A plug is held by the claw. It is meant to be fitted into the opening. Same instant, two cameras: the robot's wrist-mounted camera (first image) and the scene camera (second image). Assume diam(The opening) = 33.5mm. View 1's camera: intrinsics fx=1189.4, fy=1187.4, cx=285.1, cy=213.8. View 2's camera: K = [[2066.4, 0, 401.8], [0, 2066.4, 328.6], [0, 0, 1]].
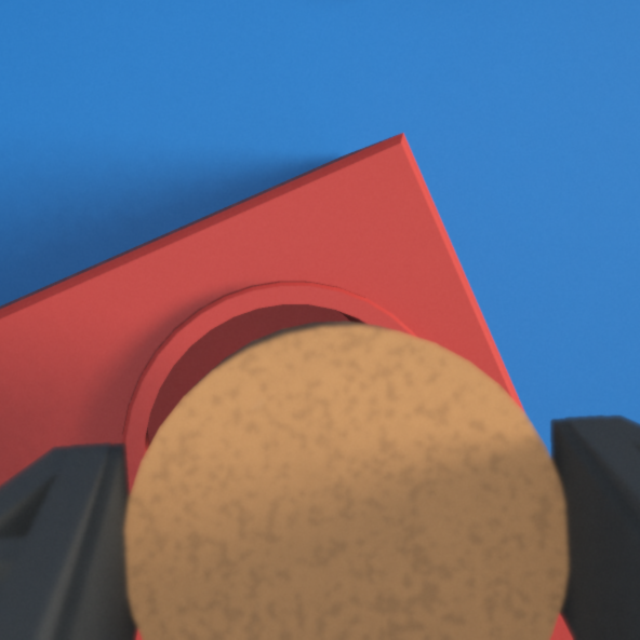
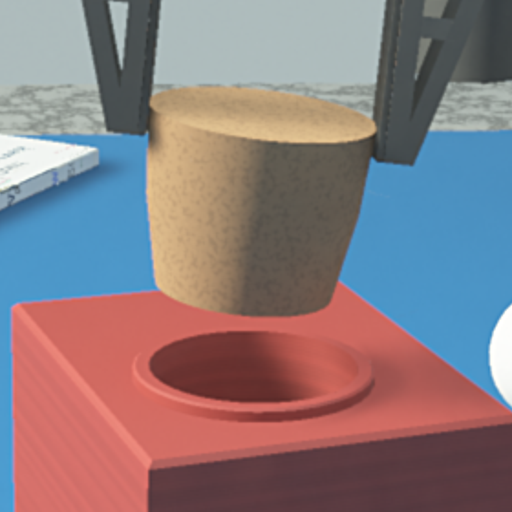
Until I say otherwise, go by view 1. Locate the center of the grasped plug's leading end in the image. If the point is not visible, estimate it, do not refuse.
(326, 469)
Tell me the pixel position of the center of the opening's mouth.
(293, 452)
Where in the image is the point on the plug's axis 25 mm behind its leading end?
(344, 537)
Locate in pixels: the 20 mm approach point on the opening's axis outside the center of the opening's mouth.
(317, 491)
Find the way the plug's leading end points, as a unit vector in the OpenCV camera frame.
[-0.02, -0.01, 1.00]
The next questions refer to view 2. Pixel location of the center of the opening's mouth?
(254, 365)
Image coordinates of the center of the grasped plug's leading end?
(243, 288)
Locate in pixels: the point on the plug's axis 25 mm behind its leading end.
(261, 134)
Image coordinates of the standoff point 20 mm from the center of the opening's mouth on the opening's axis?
(257, 245)
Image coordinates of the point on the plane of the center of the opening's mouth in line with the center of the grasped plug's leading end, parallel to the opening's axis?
(241, 366)
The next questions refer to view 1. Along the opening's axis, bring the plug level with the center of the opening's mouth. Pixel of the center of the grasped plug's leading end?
(310, 445)
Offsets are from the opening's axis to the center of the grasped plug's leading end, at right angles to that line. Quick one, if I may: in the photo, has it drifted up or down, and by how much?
Up, 0.7 mm
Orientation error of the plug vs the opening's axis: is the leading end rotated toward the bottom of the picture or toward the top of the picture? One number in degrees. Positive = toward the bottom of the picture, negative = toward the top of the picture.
-1.0
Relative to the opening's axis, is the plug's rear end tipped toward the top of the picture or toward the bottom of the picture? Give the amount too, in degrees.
Down, 1.0 degrees
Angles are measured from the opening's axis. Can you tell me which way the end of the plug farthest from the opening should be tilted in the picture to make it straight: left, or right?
Right
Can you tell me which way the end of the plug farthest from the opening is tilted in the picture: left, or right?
Left
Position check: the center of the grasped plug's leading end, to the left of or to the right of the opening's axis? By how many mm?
Right, 1.9 mm
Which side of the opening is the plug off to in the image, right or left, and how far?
Right, 1.9 mm
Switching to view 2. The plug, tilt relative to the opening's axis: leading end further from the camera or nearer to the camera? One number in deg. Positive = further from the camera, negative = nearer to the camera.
-0.8
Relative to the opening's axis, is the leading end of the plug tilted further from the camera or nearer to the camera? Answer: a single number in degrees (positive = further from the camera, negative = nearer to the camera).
-0.8
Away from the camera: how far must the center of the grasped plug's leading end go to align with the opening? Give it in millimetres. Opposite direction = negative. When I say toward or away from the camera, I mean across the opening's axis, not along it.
+0.6
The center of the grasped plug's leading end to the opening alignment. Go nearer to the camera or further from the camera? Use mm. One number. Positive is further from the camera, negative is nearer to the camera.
+0.6
